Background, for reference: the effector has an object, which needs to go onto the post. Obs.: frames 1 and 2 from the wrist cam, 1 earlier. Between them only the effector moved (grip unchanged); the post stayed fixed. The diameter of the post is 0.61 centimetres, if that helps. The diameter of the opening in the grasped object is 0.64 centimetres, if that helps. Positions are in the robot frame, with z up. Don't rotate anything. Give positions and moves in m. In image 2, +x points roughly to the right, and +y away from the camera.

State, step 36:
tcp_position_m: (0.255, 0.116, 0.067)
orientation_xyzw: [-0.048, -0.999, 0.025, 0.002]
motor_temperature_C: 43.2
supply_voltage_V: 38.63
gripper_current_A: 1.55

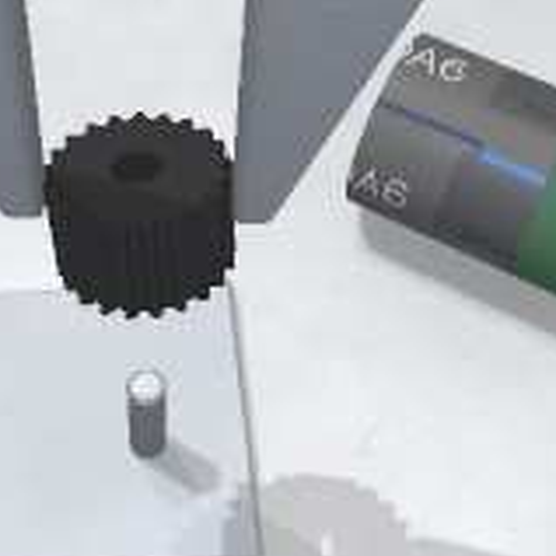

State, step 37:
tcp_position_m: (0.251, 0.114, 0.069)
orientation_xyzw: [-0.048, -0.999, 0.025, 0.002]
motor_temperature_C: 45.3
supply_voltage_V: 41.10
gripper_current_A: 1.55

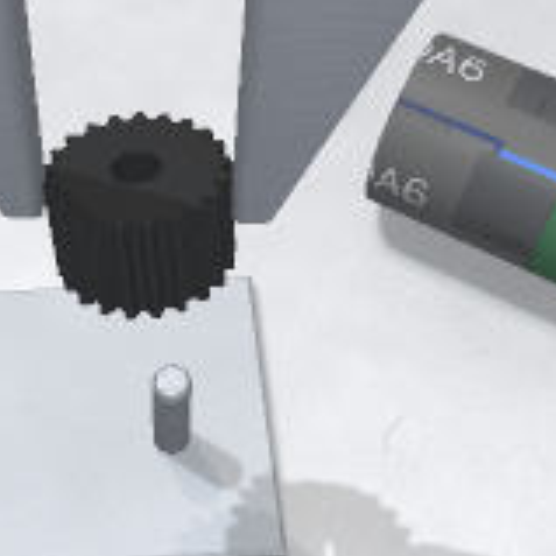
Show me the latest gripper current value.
1.55 A

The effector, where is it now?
(0.251, 0.114, 0.069)

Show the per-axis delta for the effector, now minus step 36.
(-0.004, -0.002, 0.002)
